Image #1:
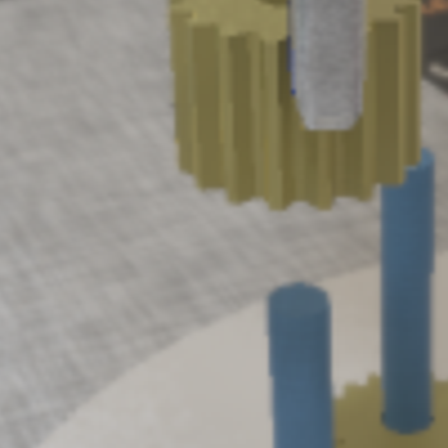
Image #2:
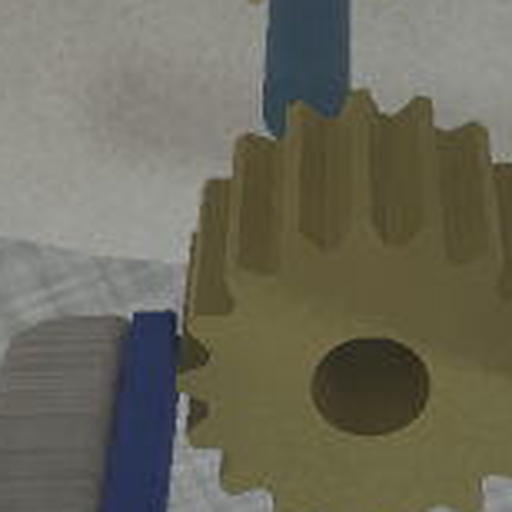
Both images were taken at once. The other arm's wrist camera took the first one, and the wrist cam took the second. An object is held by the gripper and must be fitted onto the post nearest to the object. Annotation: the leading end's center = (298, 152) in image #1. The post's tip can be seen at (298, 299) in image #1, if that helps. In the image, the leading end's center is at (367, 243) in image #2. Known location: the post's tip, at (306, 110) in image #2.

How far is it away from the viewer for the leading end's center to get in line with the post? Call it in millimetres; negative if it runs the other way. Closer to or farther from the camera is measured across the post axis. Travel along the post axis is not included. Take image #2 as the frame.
0.3
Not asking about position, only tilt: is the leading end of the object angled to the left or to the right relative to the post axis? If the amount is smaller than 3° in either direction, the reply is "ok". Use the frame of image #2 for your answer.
ok
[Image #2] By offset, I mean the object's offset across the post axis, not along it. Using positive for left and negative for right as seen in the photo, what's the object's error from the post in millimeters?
-3.7 mm
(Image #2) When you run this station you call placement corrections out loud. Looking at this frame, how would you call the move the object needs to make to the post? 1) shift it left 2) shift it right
1
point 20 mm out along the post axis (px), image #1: (291, 97)
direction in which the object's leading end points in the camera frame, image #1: [-0.01, 0.94, 0.33]
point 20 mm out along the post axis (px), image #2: (302, 280)
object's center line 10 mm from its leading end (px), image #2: (369, 342)
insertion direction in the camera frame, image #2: [-0.05, -0.40, 0.91]
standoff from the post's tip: 16.7 mm
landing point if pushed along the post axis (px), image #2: (364, 106)
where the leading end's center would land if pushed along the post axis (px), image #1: (304, 322)
